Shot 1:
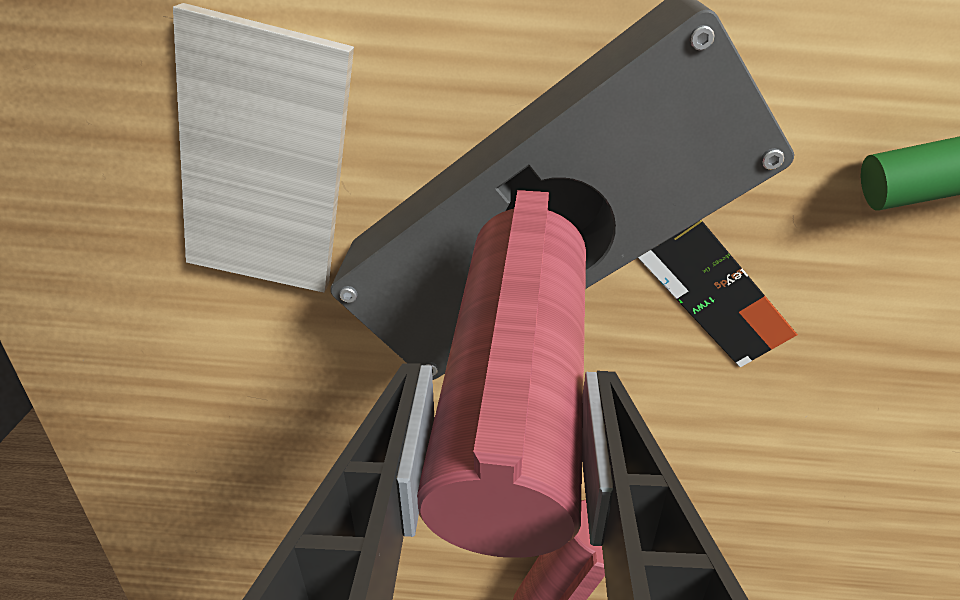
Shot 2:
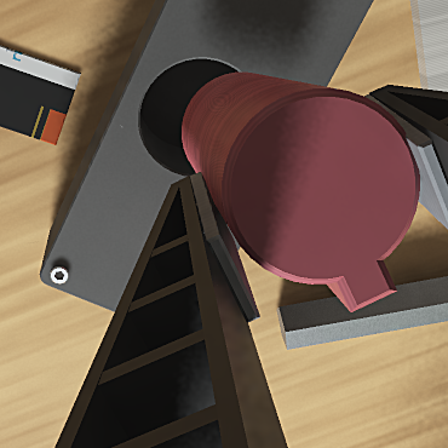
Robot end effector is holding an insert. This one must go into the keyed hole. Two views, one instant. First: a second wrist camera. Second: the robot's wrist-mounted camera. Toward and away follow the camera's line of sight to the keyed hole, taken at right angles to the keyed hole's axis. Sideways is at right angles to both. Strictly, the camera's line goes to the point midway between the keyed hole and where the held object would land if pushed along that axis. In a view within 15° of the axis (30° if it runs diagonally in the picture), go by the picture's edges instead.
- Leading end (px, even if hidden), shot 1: (530, 250)
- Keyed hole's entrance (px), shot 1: (557, 231)
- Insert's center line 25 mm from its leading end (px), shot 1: (522, 314)
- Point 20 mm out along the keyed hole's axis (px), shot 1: (560, 266)
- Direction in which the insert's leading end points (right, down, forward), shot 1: [0.13, -0.67, 0.73]
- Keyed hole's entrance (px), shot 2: (199, 118)
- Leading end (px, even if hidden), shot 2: (240, 131)
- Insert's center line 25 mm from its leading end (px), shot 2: (257, 143)
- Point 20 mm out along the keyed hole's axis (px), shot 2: (207, 139)
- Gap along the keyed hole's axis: 16.9 mm
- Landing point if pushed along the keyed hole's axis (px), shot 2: (231, 114)
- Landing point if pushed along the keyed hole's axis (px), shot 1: (529, 222)
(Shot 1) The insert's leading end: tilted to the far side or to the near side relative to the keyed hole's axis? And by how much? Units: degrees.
Near side, 8°
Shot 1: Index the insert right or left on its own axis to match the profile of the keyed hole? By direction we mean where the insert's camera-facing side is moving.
Left
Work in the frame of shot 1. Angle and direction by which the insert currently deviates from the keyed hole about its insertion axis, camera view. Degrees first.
39° clockwise
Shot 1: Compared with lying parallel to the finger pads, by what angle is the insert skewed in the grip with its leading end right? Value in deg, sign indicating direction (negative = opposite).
4
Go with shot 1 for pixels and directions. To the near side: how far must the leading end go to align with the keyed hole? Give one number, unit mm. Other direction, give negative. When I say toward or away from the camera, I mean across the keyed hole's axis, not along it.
-3.5
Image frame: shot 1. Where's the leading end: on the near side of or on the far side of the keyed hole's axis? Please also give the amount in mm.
Near side, 3.5 mm
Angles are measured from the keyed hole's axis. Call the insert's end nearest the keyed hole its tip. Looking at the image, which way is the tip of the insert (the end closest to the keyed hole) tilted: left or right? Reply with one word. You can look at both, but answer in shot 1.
right
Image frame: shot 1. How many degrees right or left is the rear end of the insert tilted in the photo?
5° left.
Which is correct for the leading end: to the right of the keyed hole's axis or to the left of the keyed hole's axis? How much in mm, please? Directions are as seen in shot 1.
Left, 7.9 mm
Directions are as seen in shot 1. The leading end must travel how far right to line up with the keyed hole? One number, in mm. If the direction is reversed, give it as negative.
7.9
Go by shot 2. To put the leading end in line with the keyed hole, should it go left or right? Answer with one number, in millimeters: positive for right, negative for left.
-8.3
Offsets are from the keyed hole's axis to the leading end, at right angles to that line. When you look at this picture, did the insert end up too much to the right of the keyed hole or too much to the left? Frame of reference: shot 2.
right
